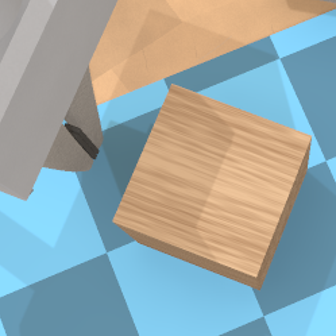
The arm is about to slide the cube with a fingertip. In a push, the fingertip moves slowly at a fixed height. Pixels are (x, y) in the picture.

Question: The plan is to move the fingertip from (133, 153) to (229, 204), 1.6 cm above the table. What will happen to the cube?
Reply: It slides along with almost no turn.
